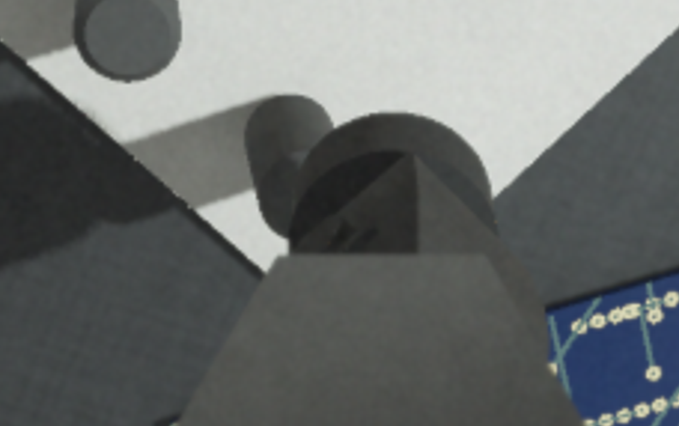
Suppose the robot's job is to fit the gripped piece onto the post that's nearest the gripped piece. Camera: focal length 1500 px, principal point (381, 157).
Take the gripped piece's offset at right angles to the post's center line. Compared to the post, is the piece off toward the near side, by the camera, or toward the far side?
Toward the near side, 3.8 mm.

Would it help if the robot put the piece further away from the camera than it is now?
Yes

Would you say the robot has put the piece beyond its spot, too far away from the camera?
No

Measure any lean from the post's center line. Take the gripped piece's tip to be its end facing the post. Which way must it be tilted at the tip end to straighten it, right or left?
left

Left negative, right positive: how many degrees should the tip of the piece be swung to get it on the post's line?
-9.8°

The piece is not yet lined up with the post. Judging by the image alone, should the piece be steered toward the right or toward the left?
Toward the left

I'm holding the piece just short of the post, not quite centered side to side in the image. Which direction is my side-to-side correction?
Leftward.

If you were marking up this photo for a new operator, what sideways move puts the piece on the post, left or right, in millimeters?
Left, 7.9 mm
